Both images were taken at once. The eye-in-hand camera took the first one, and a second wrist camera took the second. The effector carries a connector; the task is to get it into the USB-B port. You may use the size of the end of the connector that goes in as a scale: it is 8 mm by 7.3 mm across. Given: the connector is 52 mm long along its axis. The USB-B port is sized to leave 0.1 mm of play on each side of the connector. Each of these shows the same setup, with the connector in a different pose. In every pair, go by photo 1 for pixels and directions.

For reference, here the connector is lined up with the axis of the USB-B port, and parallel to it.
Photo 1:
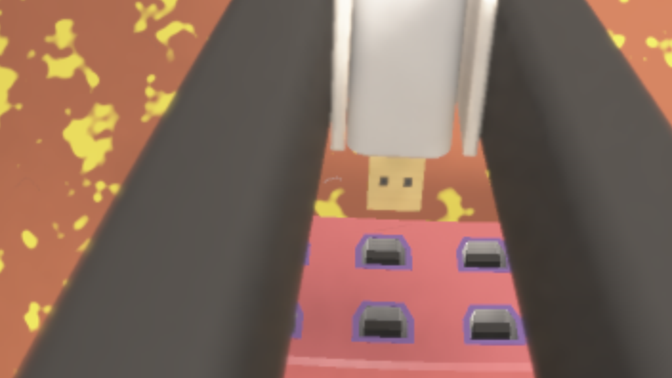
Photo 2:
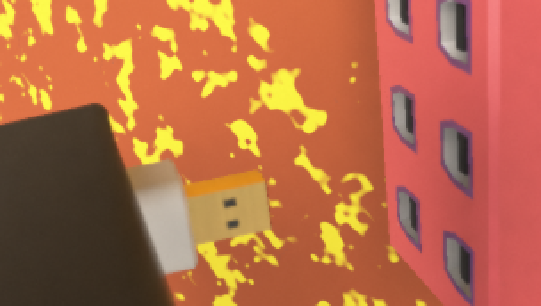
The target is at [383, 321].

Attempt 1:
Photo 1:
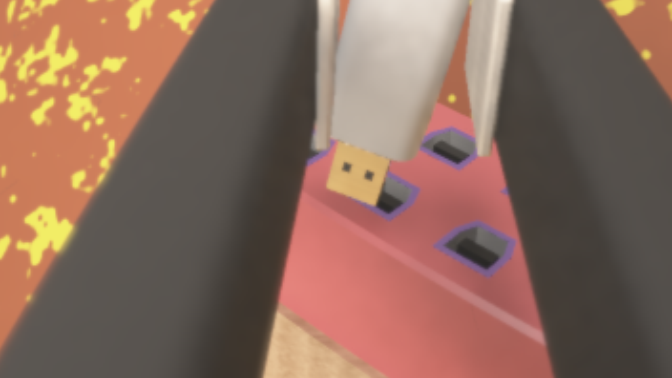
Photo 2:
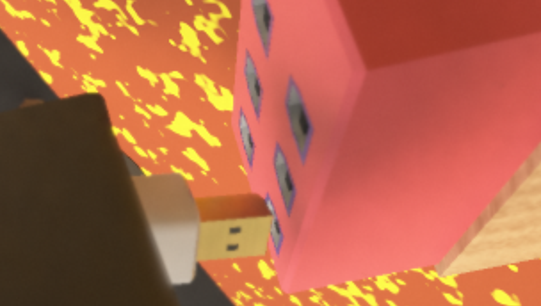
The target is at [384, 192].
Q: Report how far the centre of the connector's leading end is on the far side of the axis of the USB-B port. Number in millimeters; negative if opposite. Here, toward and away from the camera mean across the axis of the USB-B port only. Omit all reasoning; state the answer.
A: -4.4

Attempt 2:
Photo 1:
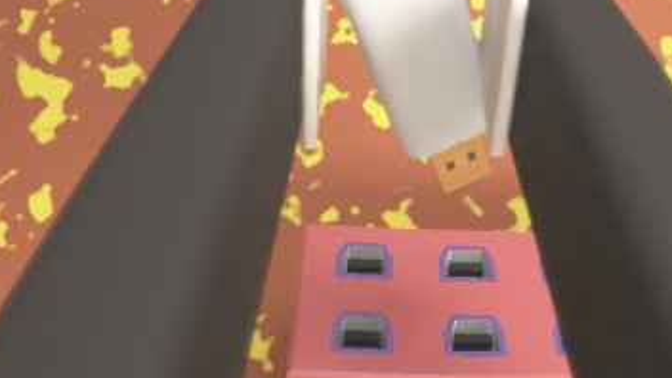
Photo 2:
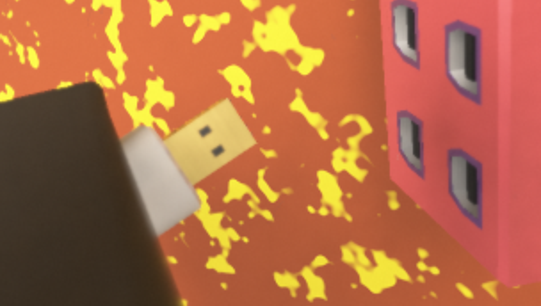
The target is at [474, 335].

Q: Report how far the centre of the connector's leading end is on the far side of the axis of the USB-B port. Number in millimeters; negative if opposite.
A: 7.9

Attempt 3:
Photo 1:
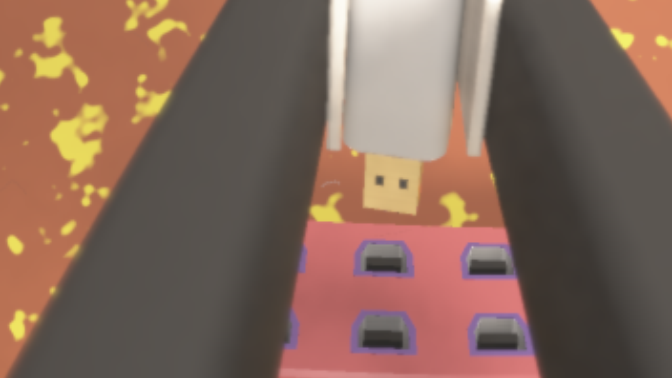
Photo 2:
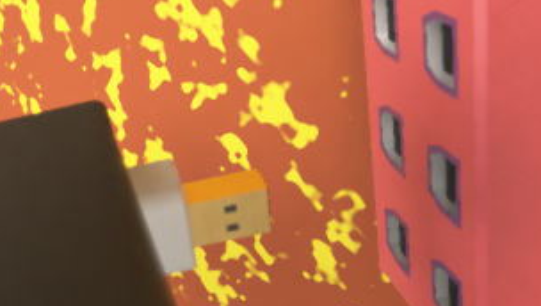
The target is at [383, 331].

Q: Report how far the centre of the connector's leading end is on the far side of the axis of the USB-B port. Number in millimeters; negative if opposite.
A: 6.4
